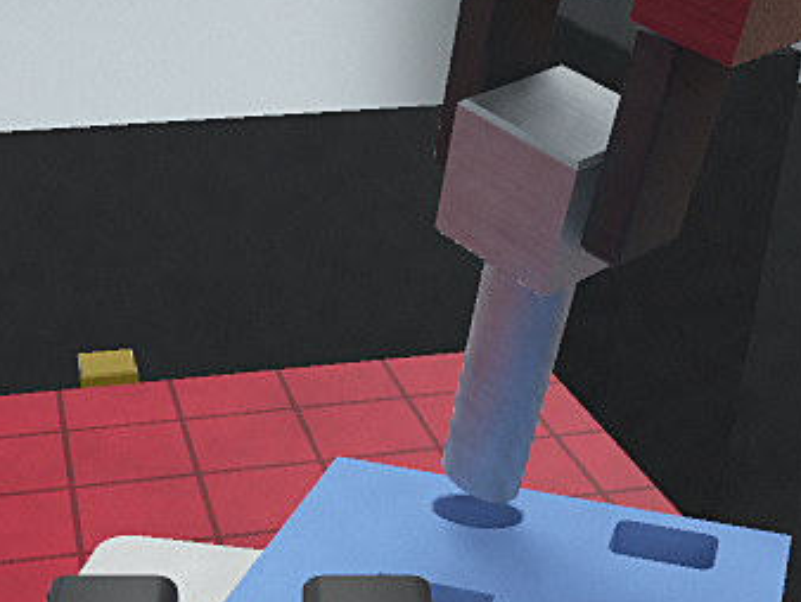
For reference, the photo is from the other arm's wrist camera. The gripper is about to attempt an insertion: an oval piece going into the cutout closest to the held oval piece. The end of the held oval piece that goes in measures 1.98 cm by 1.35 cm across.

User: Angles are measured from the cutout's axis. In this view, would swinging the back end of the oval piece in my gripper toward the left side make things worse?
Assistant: No
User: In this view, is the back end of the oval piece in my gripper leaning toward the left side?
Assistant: No
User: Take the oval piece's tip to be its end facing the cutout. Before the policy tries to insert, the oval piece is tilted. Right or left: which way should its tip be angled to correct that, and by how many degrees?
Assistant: Right, 7.2 degrees
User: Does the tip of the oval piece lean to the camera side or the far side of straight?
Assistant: It leans to the far side, by 11.9°.
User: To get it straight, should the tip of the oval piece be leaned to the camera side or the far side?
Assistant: Lean it 11.9° to the camera side.
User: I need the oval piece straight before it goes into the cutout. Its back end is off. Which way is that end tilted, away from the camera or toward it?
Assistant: Toward the camera.
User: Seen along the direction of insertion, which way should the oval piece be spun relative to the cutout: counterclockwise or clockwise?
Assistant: It should be spun counterclockwise.
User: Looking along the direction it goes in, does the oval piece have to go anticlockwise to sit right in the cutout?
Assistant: Yes
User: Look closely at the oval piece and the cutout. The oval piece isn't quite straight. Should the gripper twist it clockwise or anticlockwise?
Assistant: anticlockwise
